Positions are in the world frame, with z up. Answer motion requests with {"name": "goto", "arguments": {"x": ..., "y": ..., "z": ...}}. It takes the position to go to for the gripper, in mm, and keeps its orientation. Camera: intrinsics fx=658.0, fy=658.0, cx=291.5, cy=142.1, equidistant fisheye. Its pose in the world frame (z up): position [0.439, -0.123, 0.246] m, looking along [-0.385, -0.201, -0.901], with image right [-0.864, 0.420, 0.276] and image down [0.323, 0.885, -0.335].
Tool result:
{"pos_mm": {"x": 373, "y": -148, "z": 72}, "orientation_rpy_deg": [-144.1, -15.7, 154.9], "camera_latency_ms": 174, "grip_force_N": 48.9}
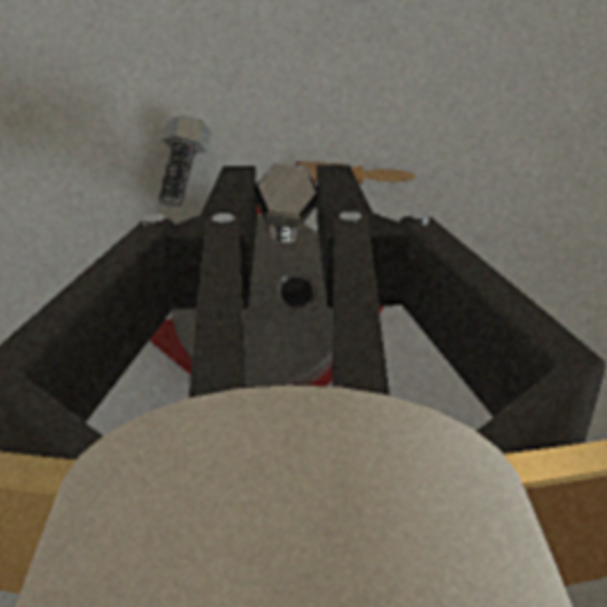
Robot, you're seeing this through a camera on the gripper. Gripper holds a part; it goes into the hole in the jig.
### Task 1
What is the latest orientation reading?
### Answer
[-144.1, -15.7, 154.9]
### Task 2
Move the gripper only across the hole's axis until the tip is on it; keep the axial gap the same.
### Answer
{"name": "goto", "arguments": {"x": 375, "y": -134, "z": 76}}
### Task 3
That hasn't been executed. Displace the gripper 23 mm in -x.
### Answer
{"name": "goto", "arguments": {"x": 350, "y": -148, "z": 72}}
